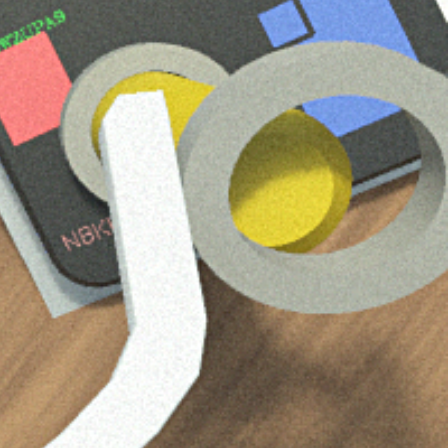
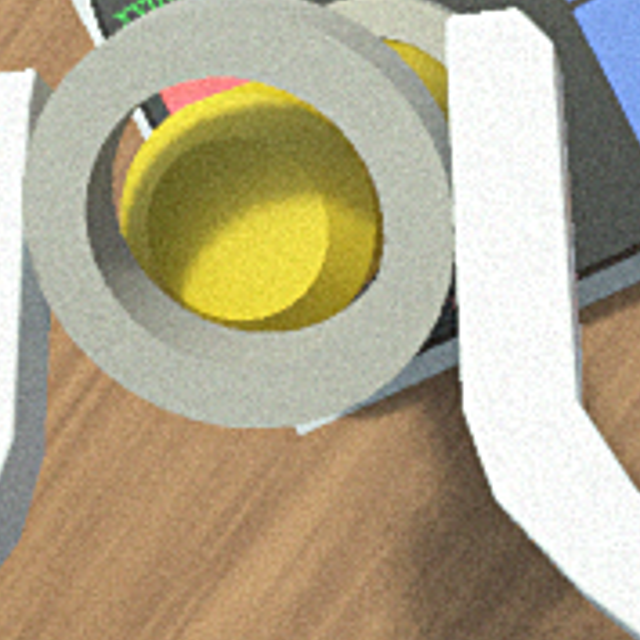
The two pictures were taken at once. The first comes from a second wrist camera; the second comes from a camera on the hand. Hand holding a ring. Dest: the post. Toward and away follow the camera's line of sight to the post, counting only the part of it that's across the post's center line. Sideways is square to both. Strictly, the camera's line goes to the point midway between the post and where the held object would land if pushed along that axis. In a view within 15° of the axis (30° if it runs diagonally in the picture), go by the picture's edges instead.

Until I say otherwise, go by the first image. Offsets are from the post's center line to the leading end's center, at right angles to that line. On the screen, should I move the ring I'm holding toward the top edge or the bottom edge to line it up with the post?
bottom
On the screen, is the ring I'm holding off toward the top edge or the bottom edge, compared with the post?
top
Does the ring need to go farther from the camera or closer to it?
Closer to the camera, by 0.7 mm.
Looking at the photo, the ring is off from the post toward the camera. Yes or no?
No
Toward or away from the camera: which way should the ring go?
Toward the camera
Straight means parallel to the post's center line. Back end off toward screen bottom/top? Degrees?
Toward screen bottom, 9°
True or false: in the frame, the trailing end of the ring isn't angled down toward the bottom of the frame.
False
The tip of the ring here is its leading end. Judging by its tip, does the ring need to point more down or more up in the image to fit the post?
down
